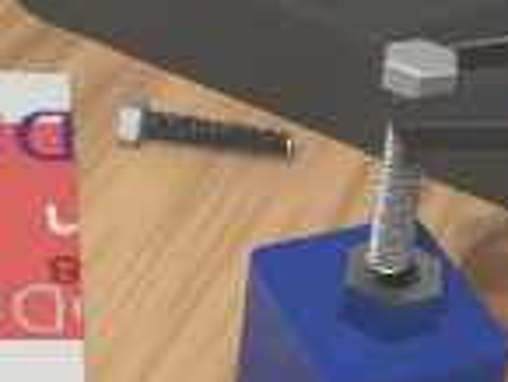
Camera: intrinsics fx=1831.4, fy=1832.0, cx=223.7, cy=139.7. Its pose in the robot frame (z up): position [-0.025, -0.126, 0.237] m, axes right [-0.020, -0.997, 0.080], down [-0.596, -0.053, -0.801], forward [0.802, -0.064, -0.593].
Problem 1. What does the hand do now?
Tilt the held bolt's rear end 7 deg towards the camera, pivoting on its tip. Shift the held bolt 1.2 mm right. Then push it straight in.

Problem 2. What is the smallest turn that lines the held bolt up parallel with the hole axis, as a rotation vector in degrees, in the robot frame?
[-1, -7, 0]

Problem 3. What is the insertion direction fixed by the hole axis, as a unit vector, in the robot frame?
[0.00, 0.00, -1.00]

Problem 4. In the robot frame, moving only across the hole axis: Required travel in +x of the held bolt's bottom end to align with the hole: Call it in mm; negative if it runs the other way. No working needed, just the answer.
-0.6

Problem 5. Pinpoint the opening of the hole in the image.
(394, 271)

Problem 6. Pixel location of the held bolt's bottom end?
(386, 262)

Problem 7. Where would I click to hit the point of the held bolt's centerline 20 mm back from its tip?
(408, 137)

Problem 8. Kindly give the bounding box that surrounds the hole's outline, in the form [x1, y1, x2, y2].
[367, 253, 420, 288]

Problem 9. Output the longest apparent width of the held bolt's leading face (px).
42

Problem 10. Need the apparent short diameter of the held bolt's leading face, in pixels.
22

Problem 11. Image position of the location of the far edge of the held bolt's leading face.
(388, 251)

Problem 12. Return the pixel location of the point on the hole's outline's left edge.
(367, 266)

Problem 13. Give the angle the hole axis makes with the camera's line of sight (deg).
50

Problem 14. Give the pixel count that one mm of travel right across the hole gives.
7.3

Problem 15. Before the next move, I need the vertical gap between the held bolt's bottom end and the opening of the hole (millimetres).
1.0

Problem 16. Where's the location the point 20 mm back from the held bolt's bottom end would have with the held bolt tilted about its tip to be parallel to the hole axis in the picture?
(407, 146)

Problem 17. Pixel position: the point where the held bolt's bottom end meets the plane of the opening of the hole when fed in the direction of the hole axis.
(386, 267)
